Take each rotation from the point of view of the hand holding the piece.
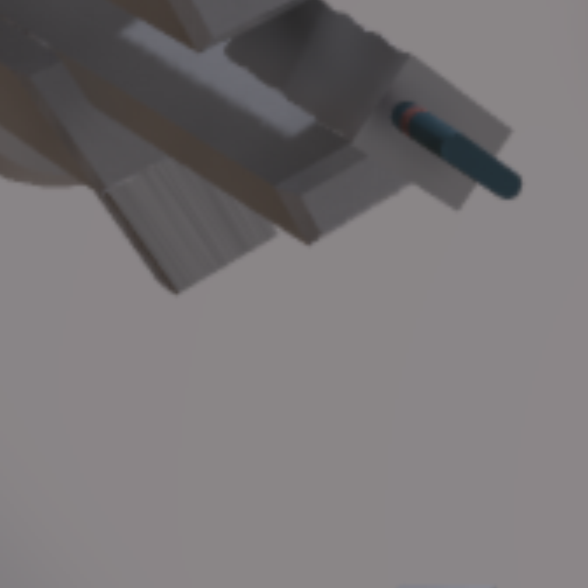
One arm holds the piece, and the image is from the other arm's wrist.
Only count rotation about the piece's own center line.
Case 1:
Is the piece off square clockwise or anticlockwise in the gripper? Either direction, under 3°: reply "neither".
clockwise
